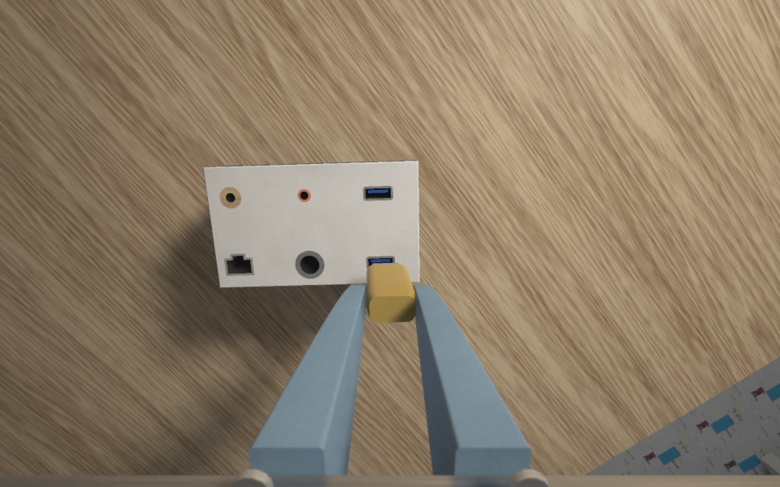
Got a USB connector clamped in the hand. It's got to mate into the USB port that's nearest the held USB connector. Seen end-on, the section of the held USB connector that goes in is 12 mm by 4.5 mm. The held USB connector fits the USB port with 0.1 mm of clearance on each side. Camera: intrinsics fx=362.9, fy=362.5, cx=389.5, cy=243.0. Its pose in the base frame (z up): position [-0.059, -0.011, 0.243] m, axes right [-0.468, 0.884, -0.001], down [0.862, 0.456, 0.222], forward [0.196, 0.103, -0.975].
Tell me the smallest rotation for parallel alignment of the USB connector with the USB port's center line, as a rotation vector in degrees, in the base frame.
[4, 1, 0]
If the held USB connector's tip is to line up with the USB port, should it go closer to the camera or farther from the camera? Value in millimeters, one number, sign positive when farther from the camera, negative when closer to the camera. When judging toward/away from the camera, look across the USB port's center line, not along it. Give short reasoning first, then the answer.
Tip at (385, 267), USB port at (380, 262)
Gap along the axis ≈ 11.7 mm
Pushed straight in, it lands at (385, 260)
Its miss has a component of 2.3 px closer to the camera
Scale that way ≈ 1.93 px/mm
Offset = 2.3 / 1.93 = 1.2 mm
So: +1.2
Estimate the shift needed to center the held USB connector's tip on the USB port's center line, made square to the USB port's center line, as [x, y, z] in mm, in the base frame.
[2.0, -1.7, 0.0]
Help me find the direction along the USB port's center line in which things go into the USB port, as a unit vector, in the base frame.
[0.00, 0.00, -1.00]
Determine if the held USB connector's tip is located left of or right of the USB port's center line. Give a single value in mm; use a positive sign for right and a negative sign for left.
+2.4
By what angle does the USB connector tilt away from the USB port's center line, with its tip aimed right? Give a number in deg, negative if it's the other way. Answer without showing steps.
-4
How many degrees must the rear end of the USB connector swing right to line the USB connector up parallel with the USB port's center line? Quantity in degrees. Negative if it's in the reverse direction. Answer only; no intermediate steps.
-4
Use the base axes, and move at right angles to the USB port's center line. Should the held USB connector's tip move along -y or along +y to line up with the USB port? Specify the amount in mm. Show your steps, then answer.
Move right ≈ -2.4 mm, along [-0.40, 0.92, 0.00]
Move farther from the camera ≈ 1.2 mm, along [0.92, 0.40, 0.00]
y: -2.4 × 0.92 + 1.2 × 0.4 = -1.7 mm
So: 1.7 mm -y
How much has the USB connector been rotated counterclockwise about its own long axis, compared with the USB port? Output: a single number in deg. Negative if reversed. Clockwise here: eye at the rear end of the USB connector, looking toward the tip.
-2
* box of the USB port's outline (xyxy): [368, 257, 393, 267]
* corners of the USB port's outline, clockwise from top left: (368, 258), (392, 257), (393, 267), (368, 267)
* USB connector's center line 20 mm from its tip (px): (387, 281)
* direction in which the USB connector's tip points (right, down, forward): [-0.06, -0.23, 0.97]
